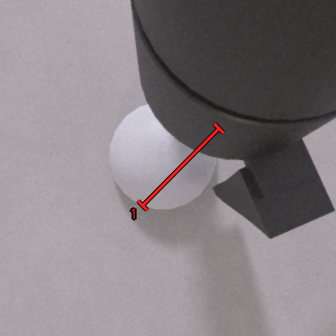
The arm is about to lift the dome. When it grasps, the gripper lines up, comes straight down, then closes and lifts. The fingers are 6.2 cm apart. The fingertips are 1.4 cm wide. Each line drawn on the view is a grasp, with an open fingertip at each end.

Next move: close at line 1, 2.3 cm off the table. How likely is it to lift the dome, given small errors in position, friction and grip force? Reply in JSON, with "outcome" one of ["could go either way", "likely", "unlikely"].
{"outcome": "unlikely"}
